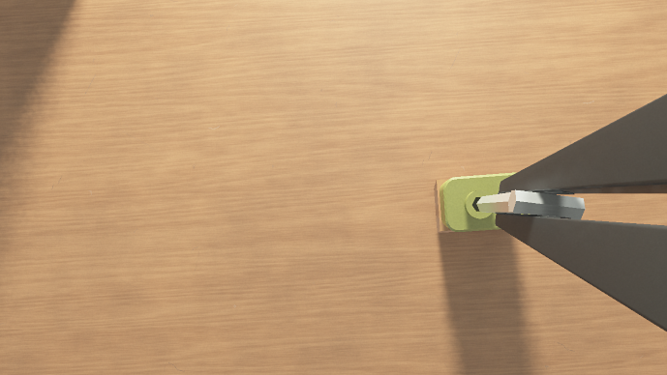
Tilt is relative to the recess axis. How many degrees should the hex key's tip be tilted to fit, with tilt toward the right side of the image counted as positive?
3.5°

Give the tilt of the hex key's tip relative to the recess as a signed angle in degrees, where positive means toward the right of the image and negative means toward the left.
-3.5°

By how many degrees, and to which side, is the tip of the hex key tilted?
3.5° to the left

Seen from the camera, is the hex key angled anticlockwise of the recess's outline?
No

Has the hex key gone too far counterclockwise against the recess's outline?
No

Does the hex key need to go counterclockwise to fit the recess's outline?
Yes
